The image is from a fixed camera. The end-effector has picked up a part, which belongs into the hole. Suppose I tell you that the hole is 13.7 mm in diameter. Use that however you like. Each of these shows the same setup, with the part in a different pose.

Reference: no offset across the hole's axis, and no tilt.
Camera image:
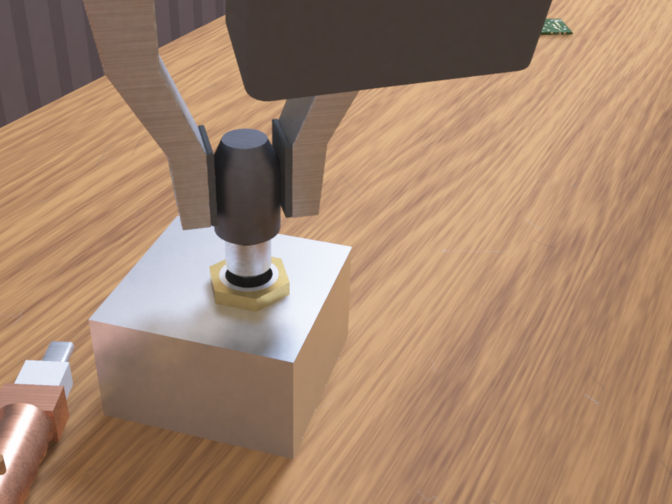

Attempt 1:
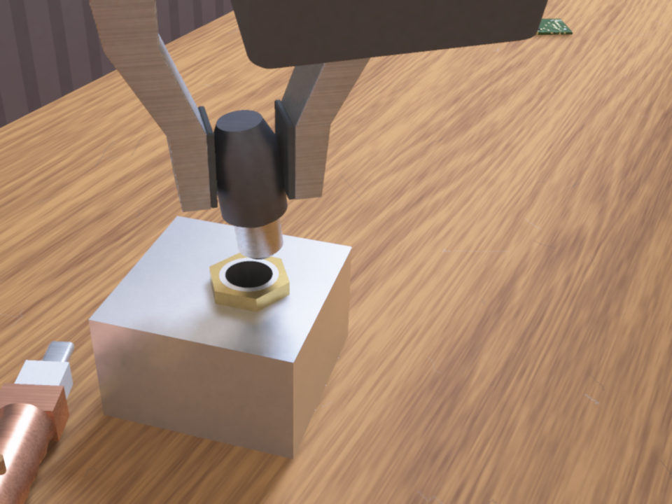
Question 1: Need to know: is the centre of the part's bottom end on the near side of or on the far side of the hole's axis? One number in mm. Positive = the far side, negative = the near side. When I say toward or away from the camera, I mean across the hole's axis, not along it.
1.4
